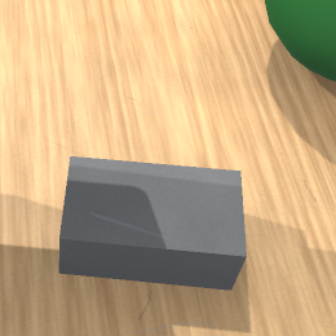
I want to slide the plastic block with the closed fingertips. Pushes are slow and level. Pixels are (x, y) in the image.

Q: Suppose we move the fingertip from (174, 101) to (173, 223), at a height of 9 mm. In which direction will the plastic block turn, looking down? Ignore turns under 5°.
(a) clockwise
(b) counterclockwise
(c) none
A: a
